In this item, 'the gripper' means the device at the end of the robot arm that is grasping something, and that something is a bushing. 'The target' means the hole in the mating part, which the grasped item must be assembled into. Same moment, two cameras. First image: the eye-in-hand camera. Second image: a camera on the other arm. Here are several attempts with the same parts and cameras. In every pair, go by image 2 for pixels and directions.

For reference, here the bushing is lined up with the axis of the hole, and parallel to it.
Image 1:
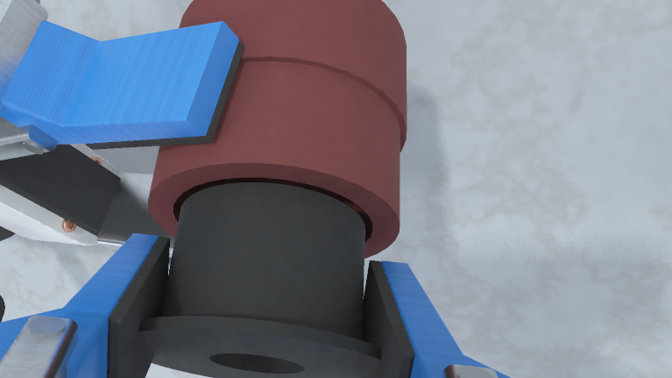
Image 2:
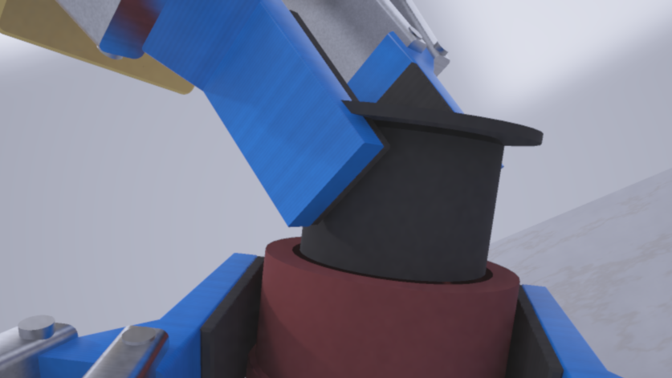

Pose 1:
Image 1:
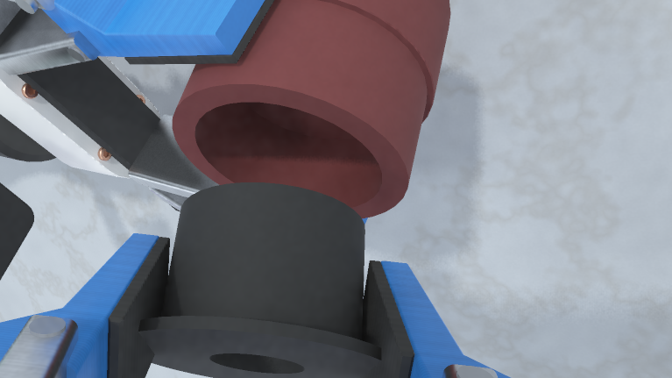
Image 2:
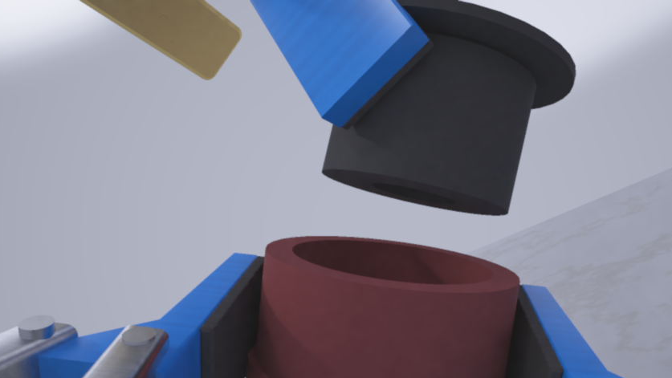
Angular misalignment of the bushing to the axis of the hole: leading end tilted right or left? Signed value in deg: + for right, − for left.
-5
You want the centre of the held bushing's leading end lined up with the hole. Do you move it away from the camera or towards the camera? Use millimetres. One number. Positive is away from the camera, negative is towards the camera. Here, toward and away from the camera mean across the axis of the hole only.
0
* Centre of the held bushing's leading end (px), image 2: x=413, y=194
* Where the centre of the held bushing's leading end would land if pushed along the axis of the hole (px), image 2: x=404, y=260
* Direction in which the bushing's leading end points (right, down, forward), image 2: [-0.22, 0.97, -0.03]

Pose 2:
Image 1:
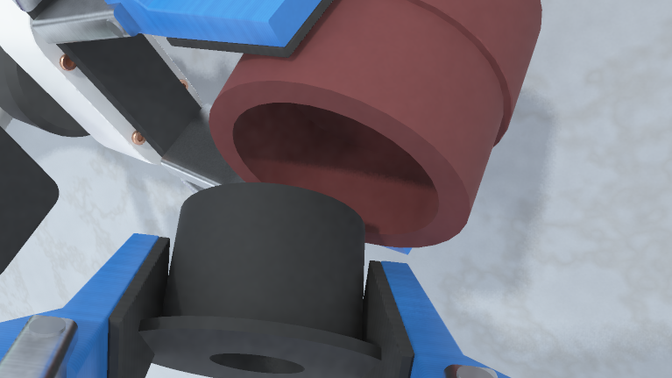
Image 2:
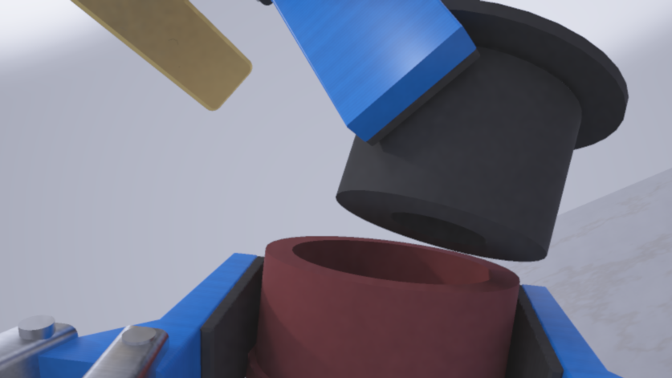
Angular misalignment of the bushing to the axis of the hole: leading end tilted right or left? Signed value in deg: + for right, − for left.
-9
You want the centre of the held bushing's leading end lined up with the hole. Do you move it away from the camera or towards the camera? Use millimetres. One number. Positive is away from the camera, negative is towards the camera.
14
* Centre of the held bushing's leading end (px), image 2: x=437, y=229
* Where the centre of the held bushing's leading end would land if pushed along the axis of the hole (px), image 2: x=431, y=277
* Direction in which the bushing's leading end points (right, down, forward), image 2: [-0.29, 0.95, -0.15]

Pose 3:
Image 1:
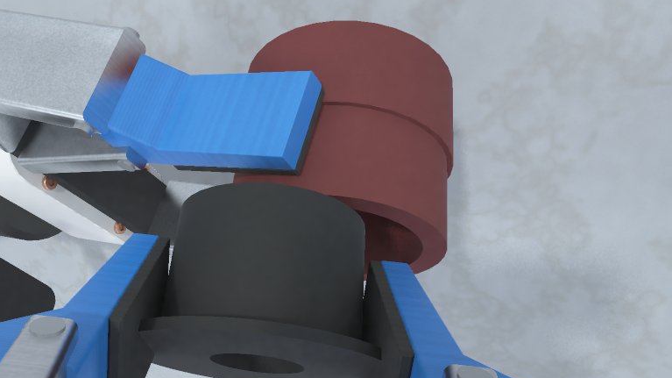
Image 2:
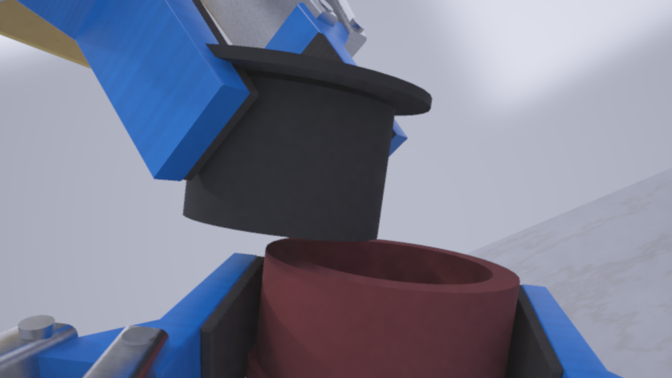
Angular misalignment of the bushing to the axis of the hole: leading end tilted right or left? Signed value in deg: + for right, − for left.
-1
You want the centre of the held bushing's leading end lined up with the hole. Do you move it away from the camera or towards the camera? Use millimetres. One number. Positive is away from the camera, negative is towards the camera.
1
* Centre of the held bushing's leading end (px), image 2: x=283, y=224
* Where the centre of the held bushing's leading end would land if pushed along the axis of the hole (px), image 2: x=281, y=247
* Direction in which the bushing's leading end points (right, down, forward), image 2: [-0.14, 0.99, 0.10]
